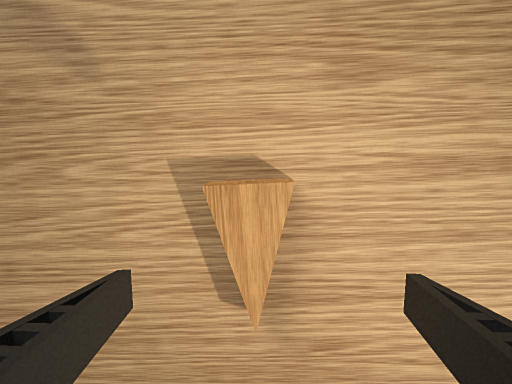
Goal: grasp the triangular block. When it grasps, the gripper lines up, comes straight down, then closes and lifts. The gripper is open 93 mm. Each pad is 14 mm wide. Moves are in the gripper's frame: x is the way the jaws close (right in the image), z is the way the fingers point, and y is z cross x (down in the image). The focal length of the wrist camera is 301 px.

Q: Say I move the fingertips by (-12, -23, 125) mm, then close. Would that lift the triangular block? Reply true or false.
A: true

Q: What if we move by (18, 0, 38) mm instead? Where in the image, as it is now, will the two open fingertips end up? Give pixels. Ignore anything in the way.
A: (204, 252) and (405, 254)

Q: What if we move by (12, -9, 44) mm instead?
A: (196, 229) and (391, 231)

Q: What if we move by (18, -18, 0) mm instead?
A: (181, 237) and (463, 240)

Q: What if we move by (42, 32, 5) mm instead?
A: (255, 364) and (510, 371)

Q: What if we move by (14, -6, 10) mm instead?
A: (180, 262) and (433, 265)
